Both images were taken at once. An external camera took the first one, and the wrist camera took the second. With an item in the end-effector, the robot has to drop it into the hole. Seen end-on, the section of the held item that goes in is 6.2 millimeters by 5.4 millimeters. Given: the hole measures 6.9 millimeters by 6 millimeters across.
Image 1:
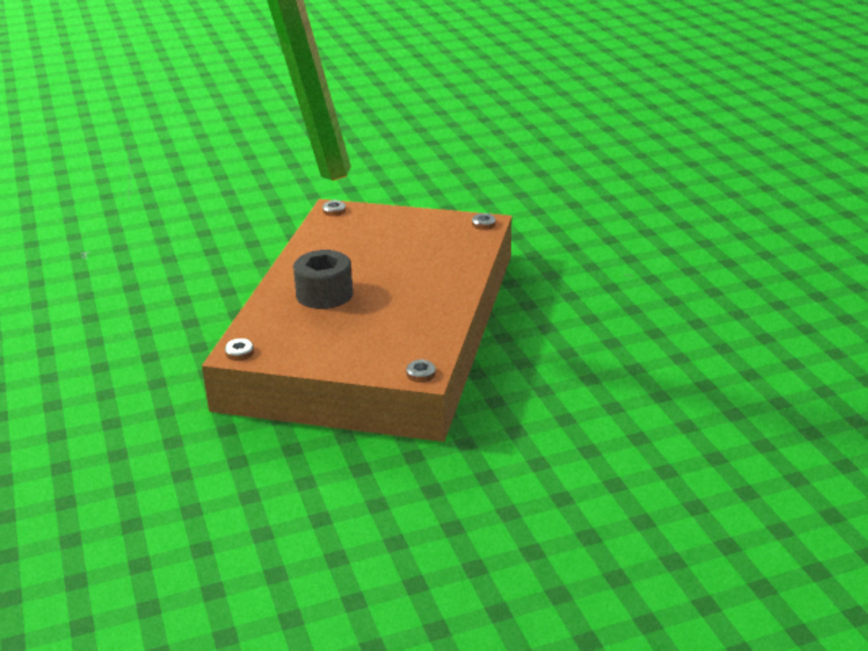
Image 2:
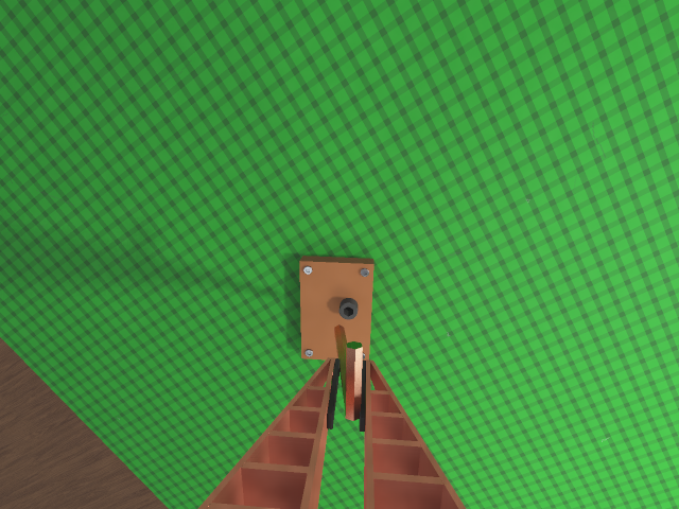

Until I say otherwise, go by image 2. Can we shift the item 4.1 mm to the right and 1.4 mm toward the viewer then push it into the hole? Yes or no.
No. Tilt the item's tail end 8° to the left and 9° away from the viewer, pivoting on its tip. Then make that move, and push it straight in.
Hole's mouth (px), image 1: (322, 262)
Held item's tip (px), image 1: (336, 173)
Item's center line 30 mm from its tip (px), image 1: (294, 30)
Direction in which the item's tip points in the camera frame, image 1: [0.20, 0.77, 0.61]
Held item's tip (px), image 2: (339, 329)
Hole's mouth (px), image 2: (348, 311)
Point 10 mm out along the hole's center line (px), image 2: (347, 319)
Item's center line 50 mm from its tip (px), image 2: (347, 379)
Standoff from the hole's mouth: 19.7 mm
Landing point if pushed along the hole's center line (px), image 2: (341, 312)
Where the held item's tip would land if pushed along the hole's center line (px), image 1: (343, 262)
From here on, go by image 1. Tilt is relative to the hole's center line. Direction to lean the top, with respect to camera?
Away from the camera.
